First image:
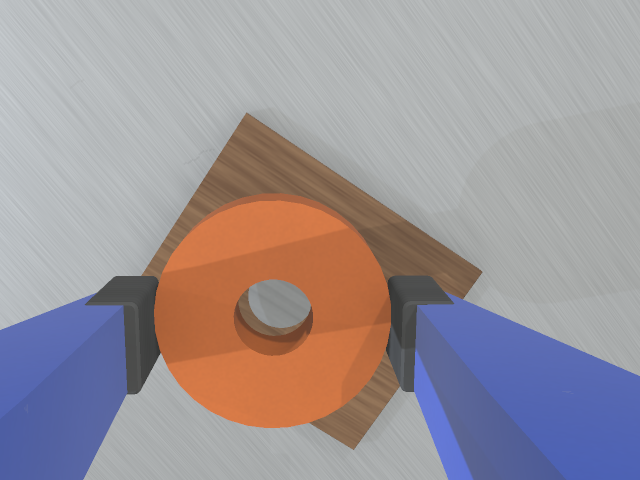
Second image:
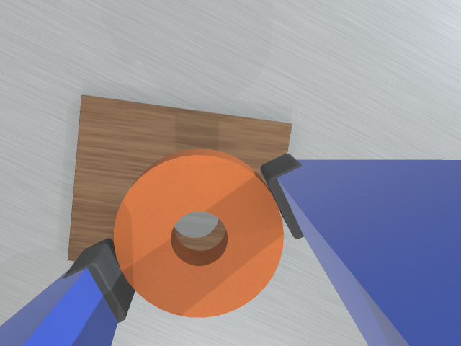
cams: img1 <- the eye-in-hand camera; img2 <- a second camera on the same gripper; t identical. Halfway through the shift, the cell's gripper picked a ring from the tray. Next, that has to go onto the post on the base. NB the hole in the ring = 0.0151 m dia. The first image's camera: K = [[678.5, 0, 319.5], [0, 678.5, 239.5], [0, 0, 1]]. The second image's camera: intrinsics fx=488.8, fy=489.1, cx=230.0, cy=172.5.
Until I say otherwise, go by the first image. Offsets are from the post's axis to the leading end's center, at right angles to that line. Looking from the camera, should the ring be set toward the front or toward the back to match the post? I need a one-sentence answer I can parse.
It should be set toward the back.

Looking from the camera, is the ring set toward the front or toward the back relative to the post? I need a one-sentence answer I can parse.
It is set toward the front.

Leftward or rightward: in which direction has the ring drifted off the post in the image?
Leftward

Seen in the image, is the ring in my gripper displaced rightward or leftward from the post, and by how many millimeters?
Leftward, 1.3 mm

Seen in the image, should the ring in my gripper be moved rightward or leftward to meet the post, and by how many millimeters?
Rightward, 1.3 mm
